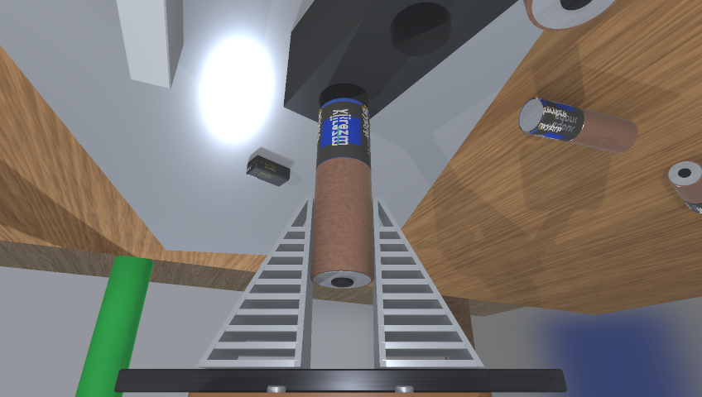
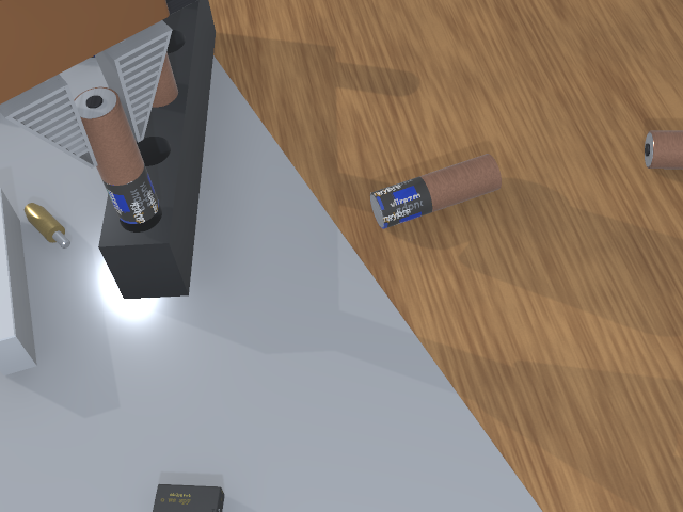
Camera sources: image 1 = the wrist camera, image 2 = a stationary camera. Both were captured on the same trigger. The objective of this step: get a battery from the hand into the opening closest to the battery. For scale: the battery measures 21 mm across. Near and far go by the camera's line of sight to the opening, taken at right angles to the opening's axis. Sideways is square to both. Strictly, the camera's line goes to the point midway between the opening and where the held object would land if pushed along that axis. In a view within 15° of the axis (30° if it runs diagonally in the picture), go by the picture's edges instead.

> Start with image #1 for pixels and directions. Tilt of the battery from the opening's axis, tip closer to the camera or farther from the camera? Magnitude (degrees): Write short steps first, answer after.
If it were straight, the battery would be seen about 51° from end-on
It's seen about 49° from end-on
Its rear end leans 51 - 49 = 2° closer to the camera, so its tip points farther from the camera
Final answer: 2° farther
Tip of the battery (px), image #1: [344, 115]
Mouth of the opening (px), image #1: [344, 101]
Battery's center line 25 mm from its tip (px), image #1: [343, 165]
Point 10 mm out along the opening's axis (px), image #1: [344, 120]
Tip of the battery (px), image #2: [138, 208]
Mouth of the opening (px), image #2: [140, 215]
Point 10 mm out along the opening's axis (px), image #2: [135, 202]
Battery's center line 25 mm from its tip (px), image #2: [124, 173]
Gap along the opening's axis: 6.6 mm
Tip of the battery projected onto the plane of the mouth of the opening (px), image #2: [141, 216]
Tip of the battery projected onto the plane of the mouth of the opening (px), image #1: [344, 102]
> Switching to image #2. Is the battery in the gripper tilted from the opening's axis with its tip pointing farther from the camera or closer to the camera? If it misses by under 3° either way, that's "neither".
neither
